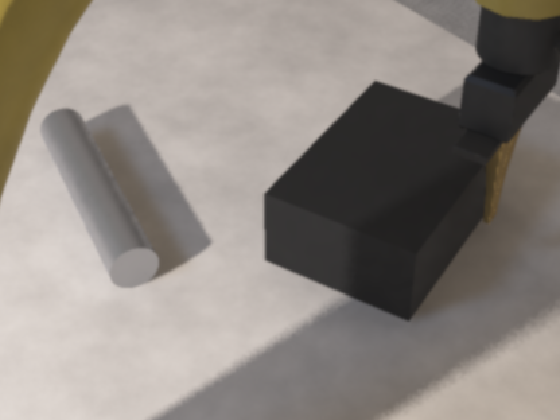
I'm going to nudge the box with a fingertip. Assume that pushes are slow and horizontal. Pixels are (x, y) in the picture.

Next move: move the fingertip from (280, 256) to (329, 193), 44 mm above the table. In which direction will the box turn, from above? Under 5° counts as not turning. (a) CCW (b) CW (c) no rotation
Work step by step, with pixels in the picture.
In the picture, it goes mostly up.
The center of mass is at (390, 192). Projected to the push's height, it's at (391, 181).
The push's line passes left of the center of mass.
Pushing up, left of the center of mass, turns it clockwise.
Answer: b
